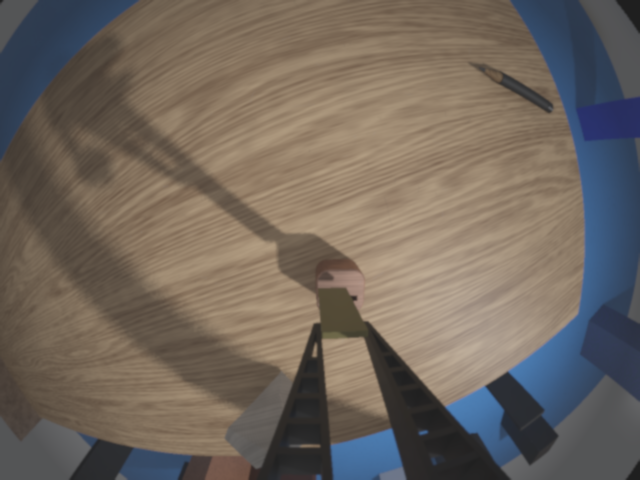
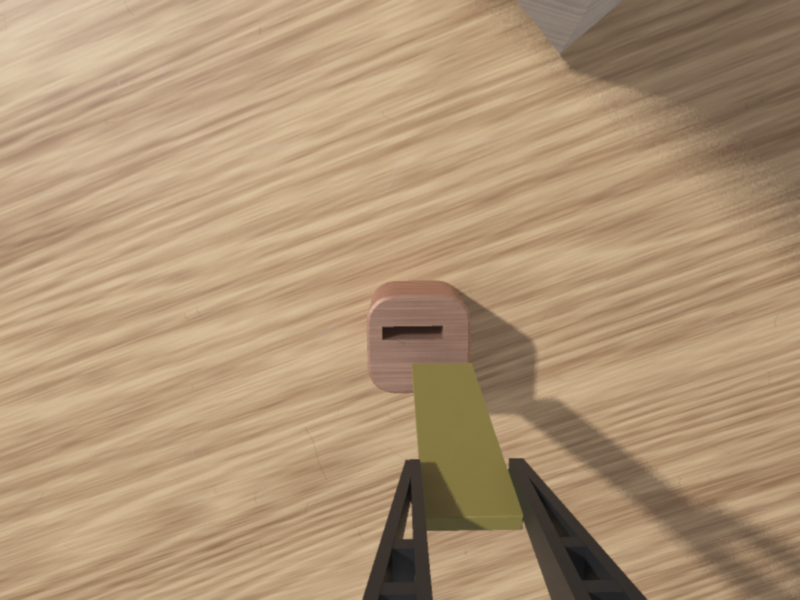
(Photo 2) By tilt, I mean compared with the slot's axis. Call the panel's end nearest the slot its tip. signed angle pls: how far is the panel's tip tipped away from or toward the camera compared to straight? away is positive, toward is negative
-6°
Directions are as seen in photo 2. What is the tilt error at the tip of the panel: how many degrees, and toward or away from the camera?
6° toward the camera
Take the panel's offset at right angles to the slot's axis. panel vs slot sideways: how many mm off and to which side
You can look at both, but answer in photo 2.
7 mm, right
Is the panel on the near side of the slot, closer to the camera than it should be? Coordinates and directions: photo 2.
No
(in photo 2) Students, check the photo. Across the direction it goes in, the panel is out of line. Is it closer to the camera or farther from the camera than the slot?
Farther
